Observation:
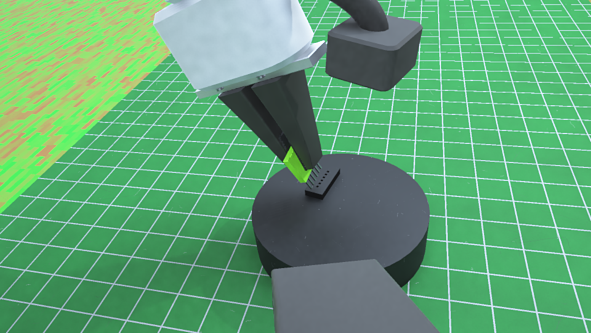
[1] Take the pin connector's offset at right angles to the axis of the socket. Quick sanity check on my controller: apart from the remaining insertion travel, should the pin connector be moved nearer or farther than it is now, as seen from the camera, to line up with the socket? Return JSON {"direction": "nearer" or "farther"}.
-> {"direction": "farther"}
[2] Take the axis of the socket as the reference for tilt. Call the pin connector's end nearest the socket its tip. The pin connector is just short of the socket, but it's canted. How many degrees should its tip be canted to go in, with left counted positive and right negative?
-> +27°
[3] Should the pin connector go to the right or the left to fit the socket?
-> It should go to the right.
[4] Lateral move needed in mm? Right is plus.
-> 4 mm
